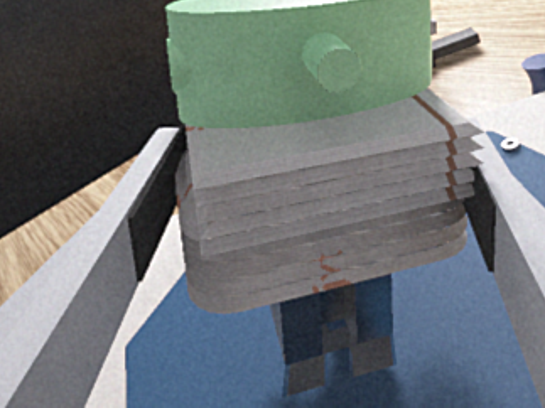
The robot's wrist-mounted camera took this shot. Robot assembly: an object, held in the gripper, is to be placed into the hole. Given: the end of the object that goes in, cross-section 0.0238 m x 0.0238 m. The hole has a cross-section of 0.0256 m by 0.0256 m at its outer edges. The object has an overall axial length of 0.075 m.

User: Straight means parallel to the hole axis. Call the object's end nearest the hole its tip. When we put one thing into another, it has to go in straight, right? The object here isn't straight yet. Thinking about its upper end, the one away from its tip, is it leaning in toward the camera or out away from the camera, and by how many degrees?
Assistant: In toward the camera, 7 degrees.
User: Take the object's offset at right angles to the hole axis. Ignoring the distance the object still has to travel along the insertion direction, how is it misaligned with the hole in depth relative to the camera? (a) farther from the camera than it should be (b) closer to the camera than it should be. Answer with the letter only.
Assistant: b
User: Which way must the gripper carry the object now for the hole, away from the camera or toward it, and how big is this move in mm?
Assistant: Away from the camera, 2.2 mm.
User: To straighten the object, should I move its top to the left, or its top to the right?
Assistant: Top to the left
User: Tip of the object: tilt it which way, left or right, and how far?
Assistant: 17° to the right
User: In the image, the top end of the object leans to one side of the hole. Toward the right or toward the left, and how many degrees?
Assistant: Toward the right, 17°
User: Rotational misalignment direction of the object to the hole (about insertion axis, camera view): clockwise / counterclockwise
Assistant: counterclockwise
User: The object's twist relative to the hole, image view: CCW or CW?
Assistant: CCW
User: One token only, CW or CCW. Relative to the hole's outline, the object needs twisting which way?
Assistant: CW
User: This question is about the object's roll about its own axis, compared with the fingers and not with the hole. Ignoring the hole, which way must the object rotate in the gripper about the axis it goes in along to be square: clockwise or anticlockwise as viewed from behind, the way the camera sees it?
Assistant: clockwise
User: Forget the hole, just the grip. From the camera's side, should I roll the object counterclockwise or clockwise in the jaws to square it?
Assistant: clockwise
